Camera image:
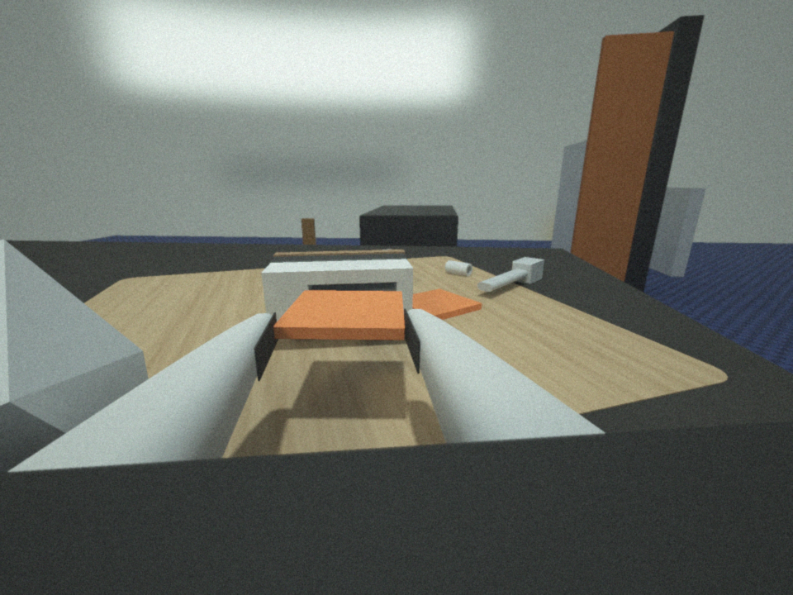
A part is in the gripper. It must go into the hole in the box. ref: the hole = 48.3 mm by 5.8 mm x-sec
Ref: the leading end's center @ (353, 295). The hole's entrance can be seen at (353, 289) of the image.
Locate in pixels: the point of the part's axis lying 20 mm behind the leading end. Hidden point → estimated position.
(348, 308)

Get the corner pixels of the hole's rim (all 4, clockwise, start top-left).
(308, 285), (397, 282), (397, 292), (309, 295)

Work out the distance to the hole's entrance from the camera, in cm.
20.1 cm

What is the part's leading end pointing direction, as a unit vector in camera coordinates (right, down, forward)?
[0.02, -0.30, 0.95]

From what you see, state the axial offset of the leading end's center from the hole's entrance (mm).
22.2

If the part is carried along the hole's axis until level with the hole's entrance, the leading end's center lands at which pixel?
(352, 283)

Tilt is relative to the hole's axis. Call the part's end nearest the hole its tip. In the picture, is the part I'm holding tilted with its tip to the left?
No

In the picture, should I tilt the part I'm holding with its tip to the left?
Yes

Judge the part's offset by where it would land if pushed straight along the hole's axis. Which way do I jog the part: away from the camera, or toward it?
away

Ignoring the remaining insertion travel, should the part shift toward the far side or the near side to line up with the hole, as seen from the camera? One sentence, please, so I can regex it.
It should shift toward the far side.

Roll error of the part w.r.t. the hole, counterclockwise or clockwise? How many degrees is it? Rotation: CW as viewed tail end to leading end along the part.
1° clockwise

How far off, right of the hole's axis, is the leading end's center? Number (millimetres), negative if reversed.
-0.3

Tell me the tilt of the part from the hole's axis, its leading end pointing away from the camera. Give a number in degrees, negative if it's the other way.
1

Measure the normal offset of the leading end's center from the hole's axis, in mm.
3.2
